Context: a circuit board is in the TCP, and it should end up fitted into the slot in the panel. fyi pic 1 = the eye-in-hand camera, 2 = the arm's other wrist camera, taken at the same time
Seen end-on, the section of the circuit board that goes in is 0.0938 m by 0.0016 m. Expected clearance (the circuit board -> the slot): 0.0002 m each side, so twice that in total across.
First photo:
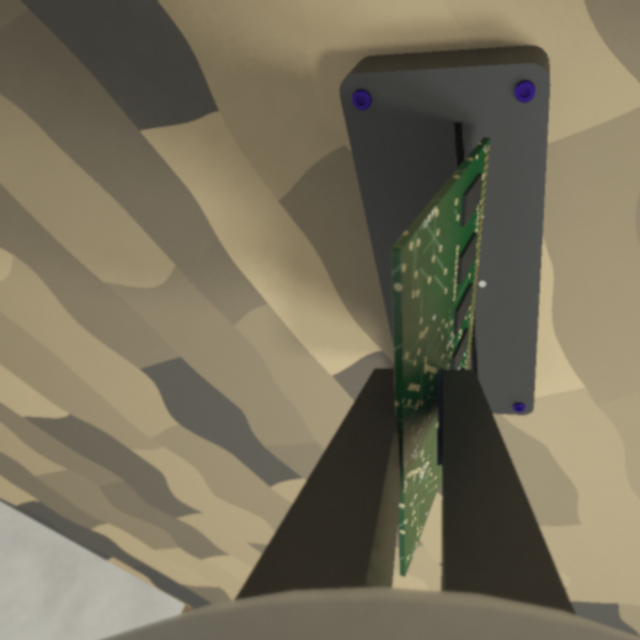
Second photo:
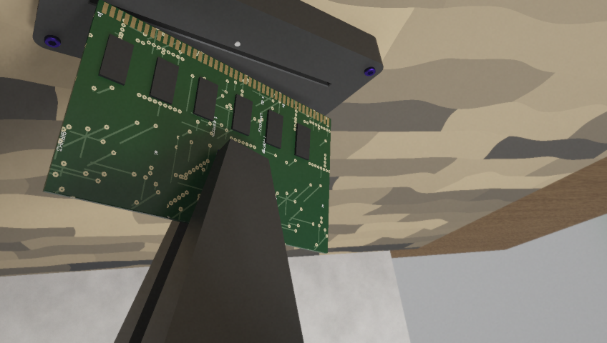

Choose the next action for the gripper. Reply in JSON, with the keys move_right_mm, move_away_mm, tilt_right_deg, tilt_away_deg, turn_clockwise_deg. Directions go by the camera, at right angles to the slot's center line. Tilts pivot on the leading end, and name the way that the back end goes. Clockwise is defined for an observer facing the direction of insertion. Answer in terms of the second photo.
{"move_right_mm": -1.4, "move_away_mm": 1.6, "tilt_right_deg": 10, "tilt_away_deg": -4, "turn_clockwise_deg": -6}

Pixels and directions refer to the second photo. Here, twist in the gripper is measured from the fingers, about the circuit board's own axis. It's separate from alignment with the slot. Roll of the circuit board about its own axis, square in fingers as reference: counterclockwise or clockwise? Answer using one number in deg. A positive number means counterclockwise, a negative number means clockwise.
-1
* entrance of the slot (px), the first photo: [468, 283]
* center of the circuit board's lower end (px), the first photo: [471, 307]
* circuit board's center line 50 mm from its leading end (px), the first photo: [410, 436]
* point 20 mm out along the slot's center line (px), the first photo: [460, 328]
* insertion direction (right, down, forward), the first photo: [0.15, -0.68, 0.72]
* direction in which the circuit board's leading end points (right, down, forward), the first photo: [0.31, -0.58, 0.76]
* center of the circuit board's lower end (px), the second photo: [237, 71]
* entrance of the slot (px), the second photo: [231, 50]
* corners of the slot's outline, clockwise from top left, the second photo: [98, 0], [327, 82], [324, 85], [96, 5]
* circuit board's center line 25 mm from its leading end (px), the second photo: [229, 135]
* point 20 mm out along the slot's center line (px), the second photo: [235, 96]
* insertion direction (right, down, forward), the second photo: [-0.13, -0.91, 0.40]
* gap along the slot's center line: 1.07 cm
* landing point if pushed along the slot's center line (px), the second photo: [235, 47]
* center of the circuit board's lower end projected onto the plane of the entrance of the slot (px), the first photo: [475, 284]
